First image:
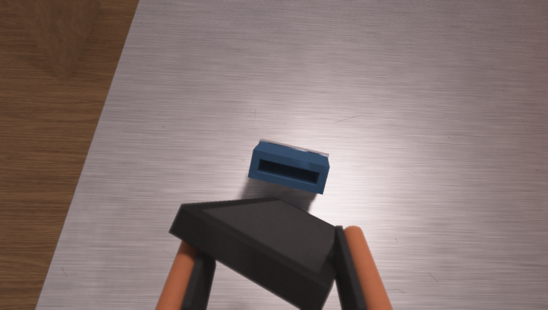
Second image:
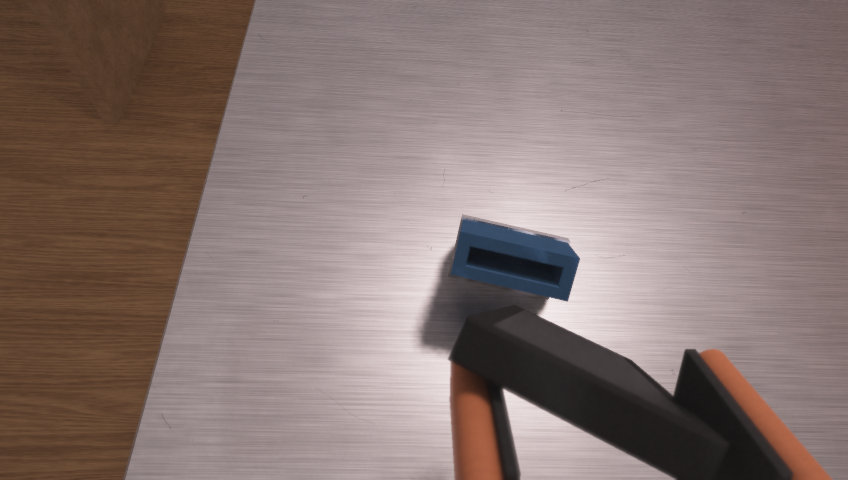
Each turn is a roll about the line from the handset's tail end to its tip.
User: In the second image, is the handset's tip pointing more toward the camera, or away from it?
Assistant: Away
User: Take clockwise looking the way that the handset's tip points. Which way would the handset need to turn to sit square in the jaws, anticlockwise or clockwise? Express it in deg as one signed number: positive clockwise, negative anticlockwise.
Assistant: -25
